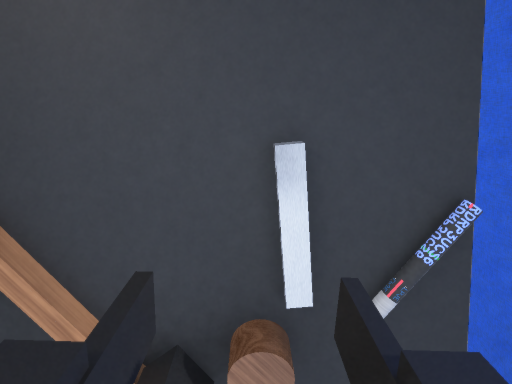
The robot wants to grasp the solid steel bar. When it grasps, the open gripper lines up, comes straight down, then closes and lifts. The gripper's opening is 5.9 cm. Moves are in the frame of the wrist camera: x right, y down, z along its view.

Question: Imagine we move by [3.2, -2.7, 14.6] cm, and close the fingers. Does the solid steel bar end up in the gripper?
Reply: Yes

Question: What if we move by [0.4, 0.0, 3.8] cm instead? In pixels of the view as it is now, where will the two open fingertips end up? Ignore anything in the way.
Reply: [191, 272] and [323, 276]
